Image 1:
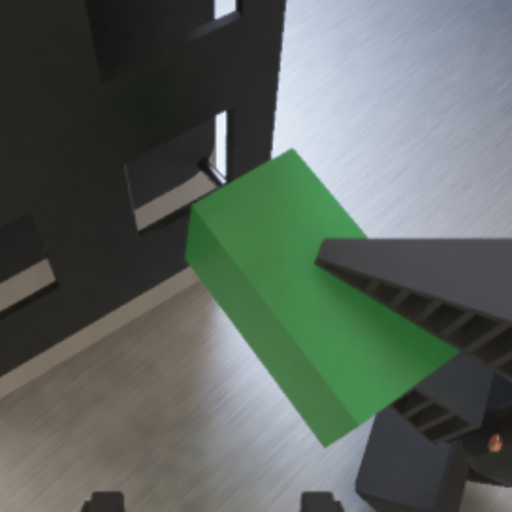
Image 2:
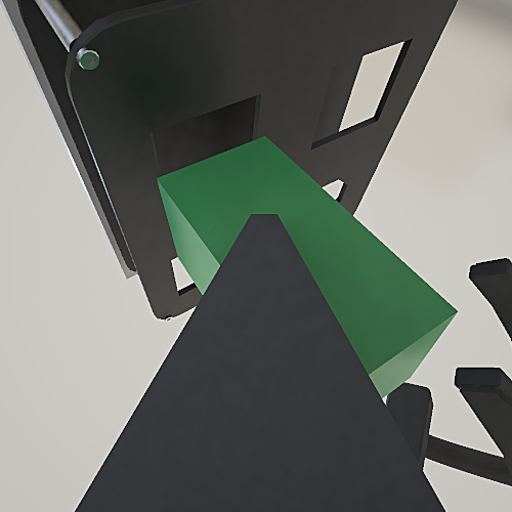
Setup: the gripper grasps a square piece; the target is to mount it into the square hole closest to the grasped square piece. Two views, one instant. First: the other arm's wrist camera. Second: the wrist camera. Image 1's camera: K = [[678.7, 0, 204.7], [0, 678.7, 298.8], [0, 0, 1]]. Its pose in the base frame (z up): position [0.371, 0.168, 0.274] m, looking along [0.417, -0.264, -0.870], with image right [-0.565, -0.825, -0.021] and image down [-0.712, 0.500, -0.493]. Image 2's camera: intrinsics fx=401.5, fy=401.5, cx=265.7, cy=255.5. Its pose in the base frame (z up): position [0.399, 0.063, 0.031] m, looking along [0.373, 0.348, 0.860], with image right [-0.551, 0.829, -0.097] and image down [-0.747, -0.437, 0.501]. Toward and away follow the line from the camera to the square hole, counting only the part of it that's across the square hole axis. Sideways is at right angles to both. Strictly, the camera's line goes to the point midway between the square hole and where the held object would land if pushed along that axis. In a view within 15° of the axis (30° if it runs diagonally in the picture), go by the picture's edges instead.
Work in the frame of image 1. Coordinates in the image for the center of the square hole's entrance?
(183, 178)
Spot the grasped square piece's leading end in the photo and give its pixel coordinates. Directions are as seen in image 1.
(235, 206)
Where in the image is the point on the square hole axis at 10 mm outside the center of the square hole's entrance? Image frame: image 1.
(204, 201)
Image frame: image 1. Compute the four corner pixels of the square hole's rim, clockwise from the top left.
(127, 165), (231, 111), (230, 188), (140, 238)
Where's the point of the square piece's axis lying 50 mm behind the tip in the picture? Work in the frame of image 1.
(349, 352)
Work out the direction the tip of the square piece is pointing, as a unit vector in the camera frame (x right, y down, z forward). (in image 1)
[-0.57, -0.78, 0.26]
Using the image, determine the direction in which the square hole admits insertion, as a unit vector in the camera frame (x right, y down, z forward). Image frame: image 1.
[-0.56, -0.71, 0.42]
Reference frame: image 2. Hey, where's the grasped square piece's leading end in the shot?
(219, 201)
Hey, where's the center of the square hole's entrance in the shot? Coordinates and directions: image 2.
(210, 157)
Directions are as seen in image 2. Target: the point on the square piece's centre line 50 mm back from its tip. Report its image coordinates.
(328, 331)
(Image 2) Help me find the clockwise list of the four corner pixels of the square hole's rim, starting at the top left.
(154, 134), (258, 97), (251, 173), (168, 209)
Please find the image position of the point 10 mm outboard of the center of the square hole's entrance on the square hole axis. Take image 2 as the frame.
(226, 179)
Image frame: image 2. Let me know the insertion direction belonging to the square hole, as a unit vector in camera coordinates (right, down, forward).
[-0.55, -0.75, 0.37]
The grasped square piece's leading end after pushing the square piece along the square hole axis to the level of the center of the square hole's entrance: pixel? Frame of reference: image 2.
(192, 163)
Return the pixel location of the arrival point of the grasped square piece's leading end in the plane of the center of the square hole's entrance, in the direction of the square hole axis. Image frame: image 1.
(202, 168)
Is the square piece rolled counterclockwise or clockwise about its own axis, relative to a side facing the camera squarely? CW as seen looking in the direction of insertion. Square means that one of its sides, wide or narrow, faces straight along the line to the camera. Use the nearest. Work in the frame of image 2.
Clockwise
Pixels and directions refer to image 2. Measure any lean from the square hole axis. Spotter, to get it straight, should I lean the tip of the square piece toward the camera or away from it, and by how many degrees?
Toward the camera, 10°
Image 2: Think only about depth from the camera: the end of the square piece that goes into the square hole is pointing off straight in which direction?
Away from the camera
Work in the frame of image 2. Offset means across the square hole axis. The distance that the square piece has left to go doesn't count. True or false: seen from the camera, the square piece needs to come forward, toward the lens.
False
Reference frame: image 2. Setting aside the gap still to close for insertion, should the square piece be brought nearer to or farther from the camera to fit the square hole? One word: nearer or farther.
farther
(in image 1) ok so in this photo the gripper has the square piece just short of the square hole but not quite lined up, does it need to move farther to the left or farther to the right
farther to the left
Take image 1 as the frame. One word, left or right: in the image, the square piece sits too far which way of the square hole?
right
